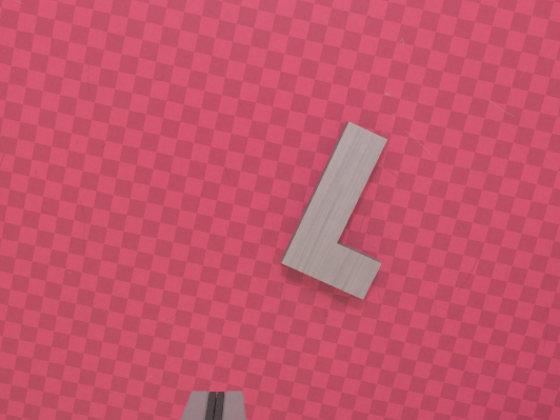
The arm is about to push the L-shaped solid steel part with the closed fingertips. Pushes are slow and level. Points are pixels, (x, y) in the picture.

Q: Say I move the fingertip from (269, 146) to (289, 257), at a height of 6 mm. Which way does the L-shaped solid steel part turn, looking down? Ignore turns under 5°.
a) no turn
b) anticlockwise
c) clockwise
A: b
